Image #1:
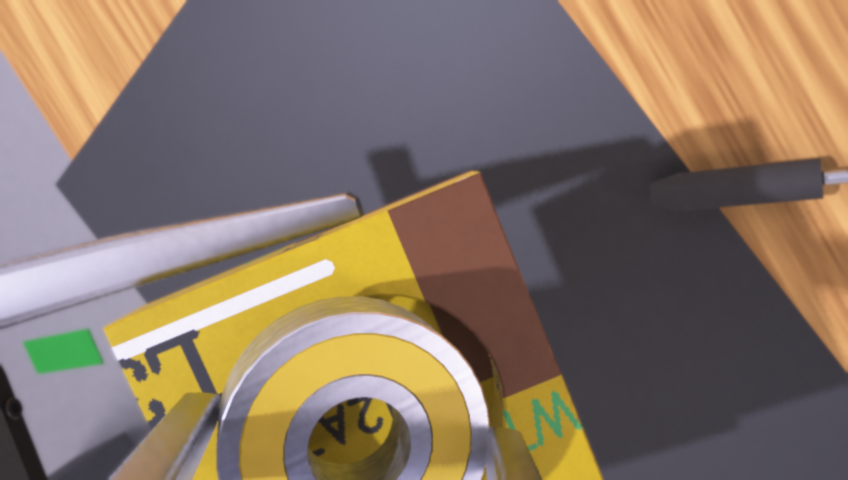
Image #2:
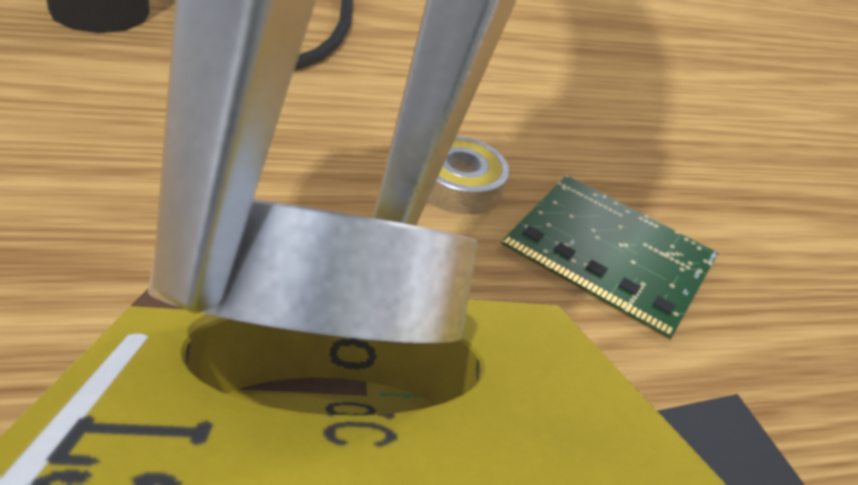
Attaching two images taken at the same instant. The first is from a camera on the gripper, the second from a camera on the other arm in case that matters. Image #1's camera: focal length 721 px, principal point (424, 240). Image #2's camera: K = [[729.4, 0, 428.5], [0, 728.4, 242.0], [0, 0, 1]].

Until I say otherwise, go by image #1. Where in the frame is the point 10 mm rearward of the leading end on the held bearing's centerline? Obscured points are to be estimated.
(357, 442)

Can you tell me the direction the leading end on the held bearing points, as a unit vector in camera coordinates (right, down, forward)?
[-0.26, -0.10, 0.96]

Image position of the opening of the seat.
(386, 412)

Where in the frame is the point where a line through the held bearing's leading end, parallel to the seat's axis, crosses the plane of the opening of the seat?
(349, 404)

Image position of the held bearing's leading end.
(346, 418)

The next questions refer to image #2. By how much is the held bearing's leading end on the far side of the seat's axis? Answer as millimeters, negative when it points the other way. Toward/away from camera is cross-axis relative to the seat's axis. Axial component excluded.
-4.9

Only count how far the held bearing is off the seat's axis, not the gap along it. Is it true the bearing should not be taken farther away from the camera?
No

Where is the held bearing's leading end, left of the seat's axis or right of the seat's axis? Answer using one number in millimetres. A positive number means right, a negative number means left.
-3.8

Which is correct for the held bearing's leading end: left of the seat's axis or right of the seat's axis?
Left

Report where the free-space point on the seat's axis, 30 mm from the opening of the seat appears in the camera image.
(355, 124)

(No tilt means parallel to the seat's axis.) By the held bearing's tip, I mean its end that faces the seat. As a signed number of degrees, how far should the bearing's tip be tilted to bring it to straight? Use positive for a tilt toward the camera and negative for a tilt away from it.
-12°

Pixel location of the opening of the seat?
(337, 349)

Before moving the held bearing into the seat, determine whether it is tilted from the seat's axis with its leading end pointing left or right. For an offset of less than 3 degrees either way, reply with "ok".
Left

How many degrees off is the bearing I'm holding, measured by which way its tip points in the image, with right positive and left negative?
-5°

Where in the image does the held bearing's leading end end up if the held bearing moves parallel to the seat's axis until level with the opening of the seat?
(306, 361)

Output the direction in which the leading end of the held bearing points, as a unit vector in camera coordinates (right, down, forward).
[-0.16, 0.99, -0.01]

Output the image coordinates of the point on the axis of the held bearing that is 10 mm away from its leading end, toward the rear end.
(323, 232)

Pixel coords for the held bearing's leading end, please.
(310, 311)

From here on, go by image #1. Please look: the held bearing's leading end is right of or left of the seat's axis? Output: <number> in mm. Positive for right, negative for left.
-6.2

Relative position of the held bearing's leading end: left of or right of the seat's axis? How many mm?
Left, 6.2 mm

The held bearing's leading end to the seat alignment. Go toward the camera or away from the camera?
Away

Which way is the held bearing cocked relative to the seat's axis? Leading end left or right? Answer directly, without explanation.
Left

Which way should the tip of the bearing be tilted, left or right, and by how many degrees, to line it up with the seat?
Right, 13 degrees
